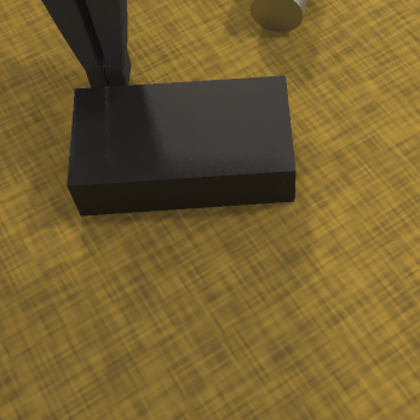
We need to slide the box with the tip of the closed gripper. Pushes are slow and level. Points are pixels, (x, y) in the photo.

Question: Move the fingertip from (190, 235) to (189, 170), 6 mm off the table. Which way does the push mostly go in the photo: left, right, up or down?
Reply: up

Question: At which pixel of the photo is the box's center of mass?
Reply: (184, 145)

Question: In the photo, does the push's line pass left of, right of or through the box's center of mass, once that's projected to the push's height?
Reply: Through it

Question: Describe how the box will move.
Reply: It slides along with almost no turn.
